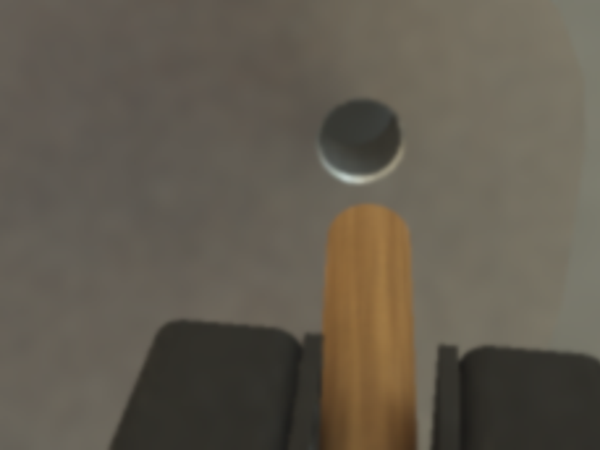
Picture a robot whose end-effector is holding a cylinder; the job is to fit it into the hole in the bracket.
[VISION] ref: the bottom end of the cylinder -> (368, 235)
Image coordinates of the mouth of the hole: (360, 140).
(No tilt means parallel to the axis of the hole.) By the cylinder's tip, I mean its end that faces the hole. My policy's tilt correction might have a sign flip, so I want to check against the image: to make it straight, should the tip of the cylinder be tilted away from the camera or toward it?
The tip should be tilted away from the camera.
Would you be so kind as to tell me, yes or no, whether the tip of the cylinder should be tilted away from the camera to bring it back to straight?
Yes
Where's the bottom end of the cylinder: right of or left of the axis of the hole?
Left
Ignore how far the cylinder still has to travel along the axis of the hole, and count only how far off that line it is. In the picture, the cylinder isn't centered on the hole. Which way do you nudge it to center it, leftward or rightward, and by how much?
Rightward, 0.9 mm
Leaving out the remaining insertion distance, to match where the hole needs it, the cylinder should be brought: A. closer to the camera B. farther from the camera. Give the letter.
A
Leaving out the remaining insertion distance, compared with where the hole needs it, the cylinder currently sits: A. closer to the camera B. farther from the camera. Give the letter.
B
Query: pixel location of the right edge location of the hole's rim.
(401, 131)
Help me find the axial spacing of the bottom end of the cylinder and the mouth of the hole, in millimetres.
7.5
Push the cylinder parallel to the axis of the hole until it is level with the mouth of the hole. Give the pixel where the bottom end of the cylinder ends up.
(359, 189)
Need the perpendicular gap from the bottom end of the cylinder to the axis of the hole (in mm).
4.1
